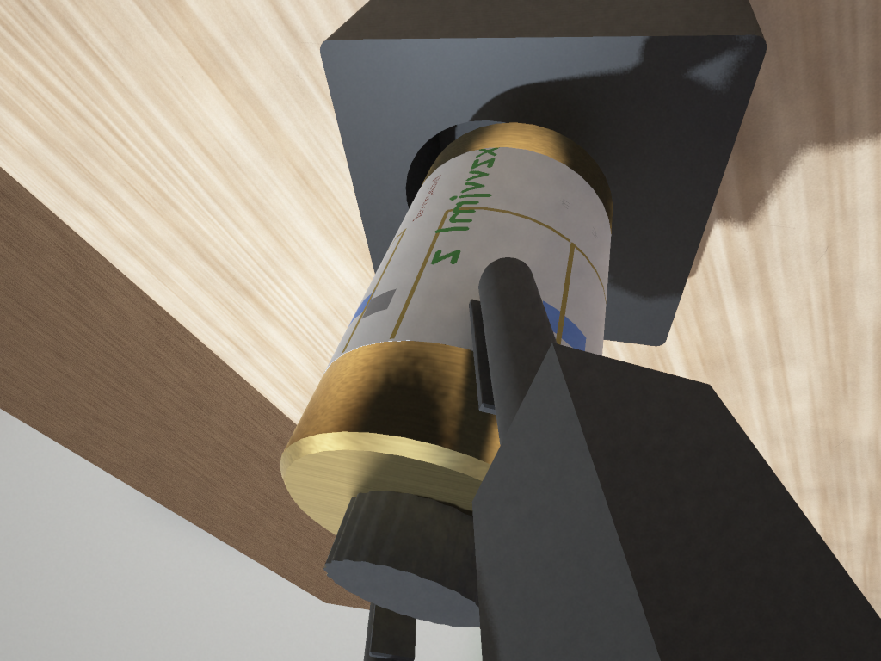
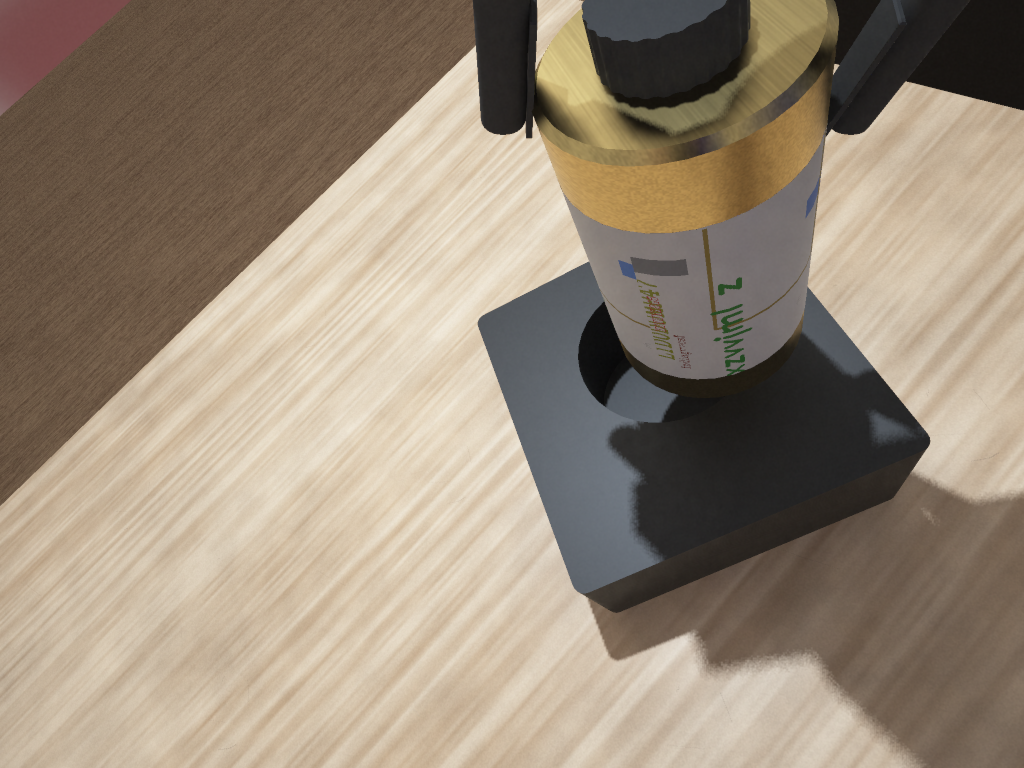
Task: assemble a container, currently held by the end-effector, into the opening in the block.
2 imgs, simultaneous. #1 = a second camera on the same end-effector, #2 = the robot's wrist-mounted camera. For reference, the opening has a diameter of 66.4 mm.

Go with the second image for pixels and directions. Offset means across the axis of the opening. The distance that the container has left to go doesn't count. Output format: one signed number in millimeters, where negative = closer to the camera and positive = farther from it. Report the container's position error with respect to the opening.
-8.6

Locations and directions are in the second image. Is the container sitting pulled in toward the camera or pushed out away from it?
Pulled in toward the camera, 8.6 mm.

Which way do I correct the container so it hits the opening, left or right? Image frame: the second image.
left
